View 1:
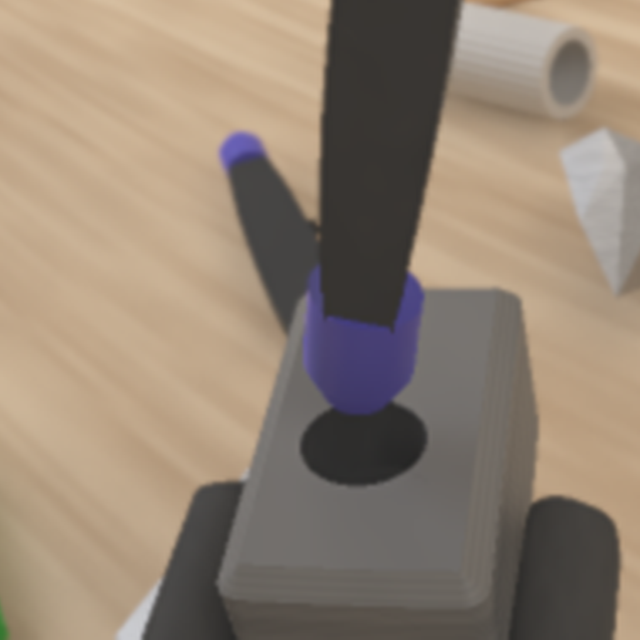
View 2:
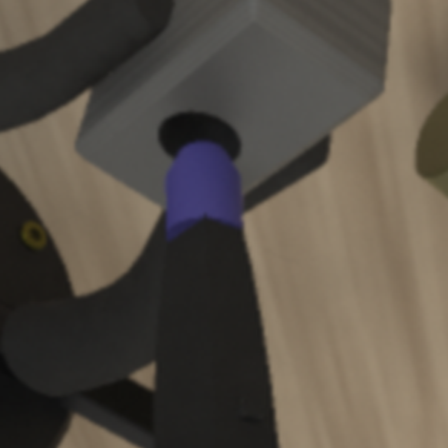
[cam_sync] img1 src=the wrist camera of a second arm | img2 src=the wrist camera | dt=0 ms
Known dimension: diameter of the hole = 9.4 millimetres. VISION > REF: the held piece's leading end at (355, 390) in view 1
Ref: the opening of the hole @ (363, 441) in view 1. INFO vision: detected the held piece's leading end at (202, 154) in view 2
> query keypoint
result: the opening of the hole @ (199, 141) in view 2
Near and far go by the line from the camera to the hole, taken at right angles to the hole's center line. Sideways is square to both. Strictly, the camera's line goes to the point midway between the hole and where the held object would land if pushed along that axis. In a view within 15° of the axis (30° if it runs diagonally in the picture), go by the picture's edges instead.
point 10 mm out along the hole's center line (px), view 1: (340, 341)
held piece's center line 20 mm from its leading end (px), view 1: (377, 184)
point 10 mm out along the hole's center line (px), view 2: (185, 208)
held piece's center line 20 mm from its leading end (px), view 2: (208, 318)
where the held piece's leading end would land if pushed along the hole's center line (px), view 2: (207, 131)
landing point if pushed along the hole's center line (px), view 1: (363, 423)

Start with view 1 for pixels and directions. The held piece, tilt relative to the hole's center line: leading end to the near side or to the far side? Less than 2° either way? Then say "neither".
far side

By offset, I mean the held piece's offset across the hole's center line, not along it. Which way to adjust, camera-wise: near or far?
Near.

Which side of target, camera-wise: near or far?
Far.

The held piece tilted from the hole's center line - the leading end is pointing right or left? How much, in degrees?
13° left

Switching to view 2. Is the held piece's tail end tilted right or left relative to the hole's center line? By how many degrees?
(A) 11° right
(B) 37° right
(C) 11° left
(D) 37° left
A
